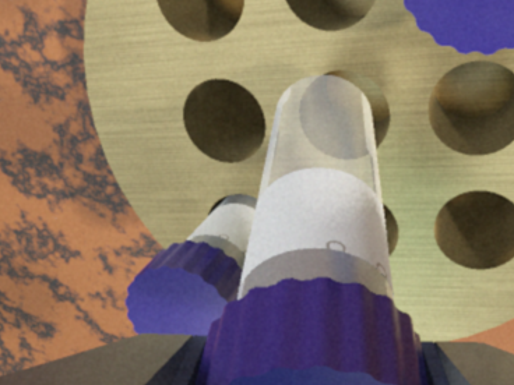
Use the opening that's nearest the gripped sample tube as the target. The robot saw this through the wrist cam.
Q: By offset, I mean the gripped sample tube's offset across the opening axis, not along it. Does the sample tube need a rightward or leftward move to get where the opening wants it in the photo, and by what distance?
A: Rightward, 1 mm
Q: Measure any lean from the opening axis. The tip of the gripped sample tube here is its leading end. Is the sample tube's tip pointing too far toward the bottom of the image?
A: No
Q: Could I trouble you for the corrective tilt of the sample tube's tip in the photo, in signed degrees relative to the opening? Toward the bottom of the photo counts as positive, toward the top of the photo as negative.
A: +12°
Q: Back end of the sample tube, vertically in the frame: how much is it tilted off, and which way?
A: 12°, down
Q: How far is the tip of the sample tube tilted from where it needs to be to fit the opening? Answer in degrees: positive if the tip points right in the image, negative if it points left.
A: -12°
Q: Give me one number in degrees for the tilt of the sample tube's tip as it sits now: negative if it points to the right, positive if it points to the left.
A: +12°
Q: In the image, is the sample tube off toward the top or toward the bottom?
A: Top
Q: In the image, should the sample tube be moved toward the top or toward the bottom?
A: Bottom
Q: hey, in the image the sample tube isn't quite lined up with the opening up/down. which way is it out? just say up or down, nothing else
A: up
